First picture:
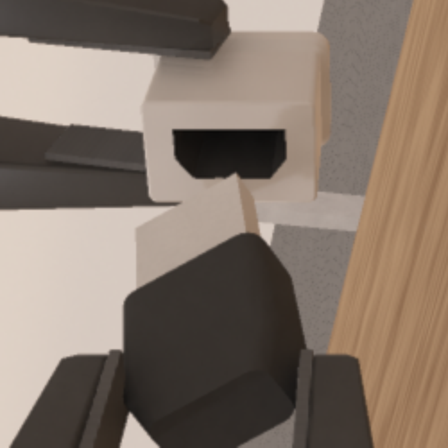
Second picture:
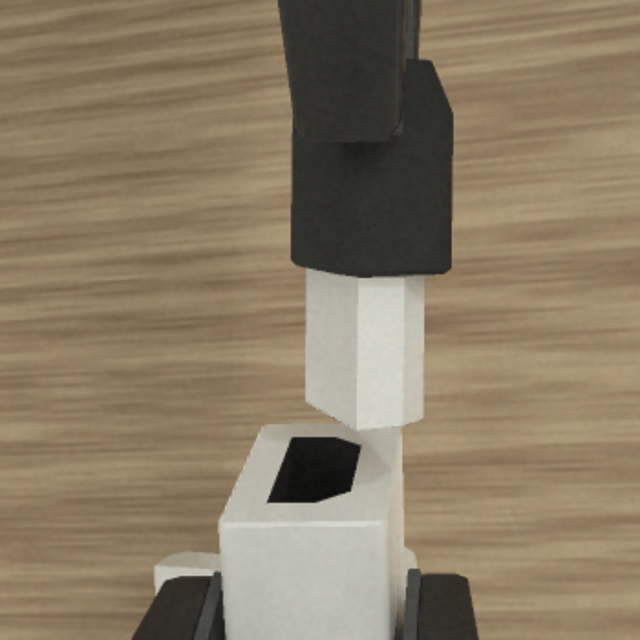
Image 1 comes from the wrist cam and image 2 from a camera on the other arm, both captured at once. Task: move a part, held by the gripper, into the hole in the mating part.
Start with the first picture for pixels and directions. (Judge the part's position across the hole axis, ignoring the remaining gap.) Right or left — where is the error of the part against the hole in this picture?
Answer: Left

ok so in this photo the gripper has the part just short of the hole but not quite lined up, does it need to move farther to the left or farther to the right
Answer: farther to the right

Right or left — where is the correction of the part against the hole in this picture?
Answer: Right

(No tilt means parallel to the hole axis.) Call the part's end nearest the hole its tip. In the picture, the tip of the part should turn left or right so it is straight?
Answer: right

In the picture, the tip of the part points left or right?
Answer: left

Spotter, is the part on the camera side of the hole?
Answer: No

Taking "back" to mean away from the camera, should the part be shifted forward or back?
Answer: forward

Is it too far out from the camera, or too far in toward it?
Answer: Too far out from the camera, 7.2 mm.

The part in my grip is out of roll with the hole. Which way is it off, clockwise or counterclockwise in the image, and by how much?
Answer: Counterclockwise, by 27°.

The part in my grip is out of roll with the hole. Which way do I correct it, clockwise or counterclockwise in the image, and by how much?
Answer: Clockwise, by 27°.
